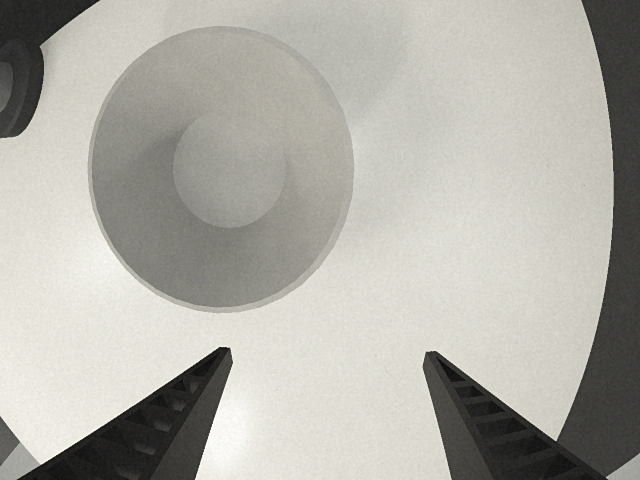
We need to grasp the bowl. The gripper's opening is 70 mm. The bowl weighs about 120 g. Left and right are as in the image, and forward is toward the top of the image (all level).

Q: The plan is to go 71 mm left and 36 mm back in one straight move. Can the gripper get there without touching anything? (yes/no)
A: yes
